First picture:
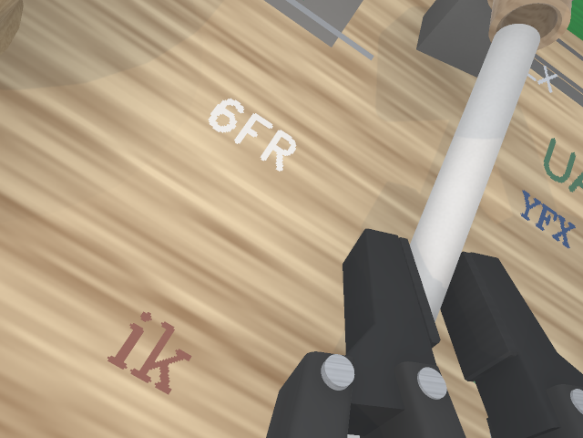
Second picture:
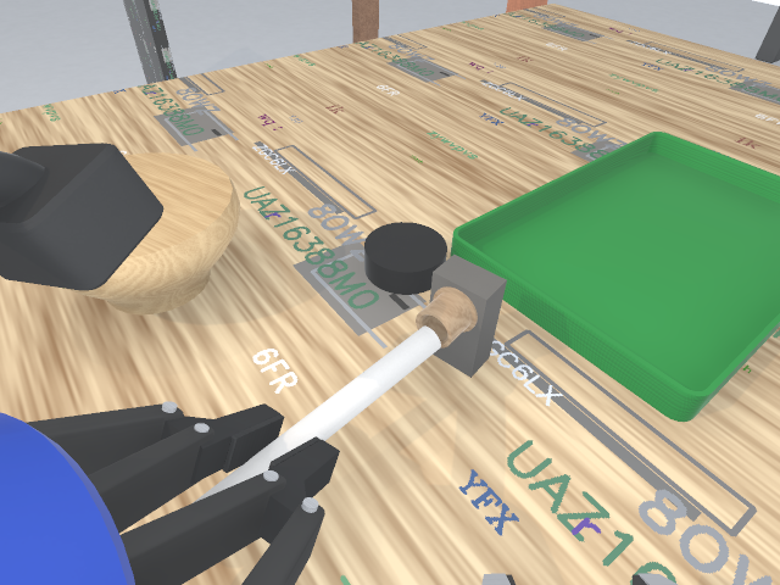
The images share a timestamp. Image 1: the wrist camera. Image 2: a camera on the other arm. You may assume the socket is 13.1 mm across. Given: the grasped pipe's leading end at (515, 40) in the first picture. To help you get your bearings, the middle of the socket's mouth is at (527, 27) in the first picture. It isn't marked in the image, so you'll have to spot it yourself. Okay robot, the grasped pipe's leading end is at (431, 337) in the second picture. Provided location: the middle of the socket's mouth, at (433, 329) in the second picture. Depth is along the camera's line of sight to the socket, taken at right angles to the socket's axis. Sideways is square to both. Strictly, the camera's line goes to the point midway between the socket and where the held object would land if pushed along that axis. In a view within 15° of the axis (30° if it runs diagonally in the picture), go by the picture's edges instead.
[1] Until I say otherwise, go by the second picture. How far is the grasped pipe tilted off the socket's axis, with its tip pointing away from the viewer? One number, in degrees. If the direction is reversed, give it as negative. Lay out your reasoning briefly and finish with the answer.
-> If it were straight, the grasped pipe would be seen about 54° from end-on
It's seen about 64° from end-on
Its rear end leans 64 - 54 = 10° away from the viewer, so its tip points toward the viewer
Answer: -10
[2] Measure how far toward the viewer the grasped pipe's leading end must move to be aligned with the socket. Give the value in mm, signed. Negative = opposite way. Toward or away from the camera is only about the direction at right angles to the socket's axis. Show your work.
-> The second picture: tip at (431, 337), socket at (433, 329)
The first picture: tip at (515, 40), socket at (527, 27)
Let g be the gap along the axis, d the offset away from the second picture's camera, and s the offset downward in the second picture
s ≈ 1.8 mm
In the second picture it looks 2.9 mm out along the axis: 0.8 g + 0.59 d = 2.9
In the first picture it looks -2.4 mm across the axis (right is positive): -0.94 d + 0.35 s = -2.4
Solving: g = 1.2 mm, d = 3.2 mm
Answer: +3.2
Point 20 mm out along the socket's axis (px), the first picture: (521, 87)
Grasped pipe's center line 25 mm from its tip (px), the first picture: (487, 114)
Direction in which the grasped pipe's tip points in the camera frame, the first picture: [0.43, -0.88, 0.18]
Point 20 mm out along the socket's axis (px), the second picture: (403, 357)
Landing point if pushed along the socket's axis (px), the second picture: (432, 335)
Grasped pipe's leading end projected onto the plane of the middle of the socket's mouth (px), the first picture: (516, 37)
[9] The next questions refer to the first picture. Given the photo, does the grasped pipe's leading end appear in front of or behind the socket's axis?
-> Behind
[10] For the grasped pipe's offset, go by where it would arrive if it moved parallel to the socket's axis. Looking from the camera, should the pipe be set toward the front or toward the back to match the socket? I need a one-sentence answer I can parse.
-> It should be set toward the front.
